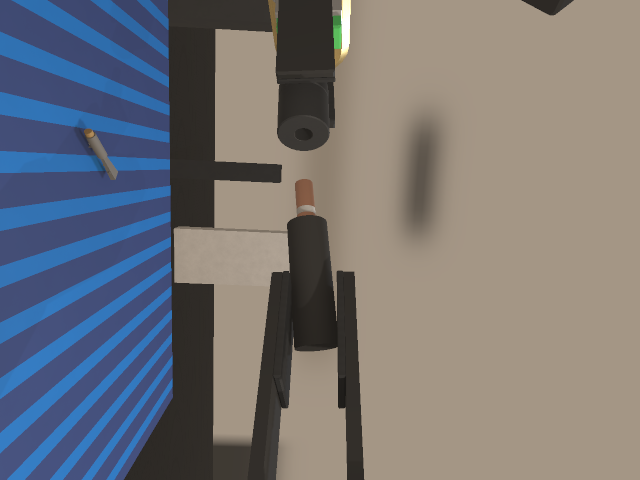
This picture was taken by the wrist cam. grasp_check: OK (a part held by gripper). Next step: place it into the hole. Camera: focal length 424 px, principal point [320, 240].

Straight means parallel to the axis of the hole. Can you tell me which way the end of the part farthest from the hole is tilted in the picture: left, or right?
Right
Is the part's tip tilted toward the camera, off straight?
Yes.
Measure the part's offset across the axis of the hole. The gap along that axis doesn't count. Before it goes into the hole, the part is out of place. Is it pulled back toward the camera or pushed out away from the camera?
Pushed out
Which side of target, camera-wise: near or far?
Far.
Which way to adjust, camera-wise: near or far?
Near.
